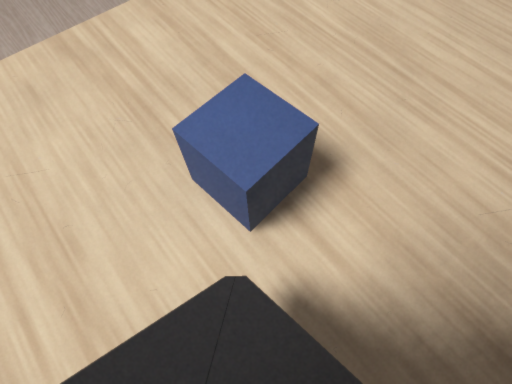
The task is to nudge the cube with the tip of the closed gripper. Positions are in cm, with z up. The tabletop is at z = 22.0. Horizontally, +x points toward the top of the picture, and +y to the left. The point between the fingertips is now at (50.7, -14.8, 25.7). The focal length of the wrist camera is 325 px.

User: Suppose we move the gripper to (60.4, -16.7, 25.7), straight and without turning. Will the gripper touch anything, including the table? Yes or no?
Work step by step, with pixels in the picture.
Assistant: Path of the gripper's tip: (236, 292) to (276, 102)
Height above the table: 3.7 cm to 3.7 cm
After 3.4 cm, a finger hits the cube at (246, 197).
Answer: Yes
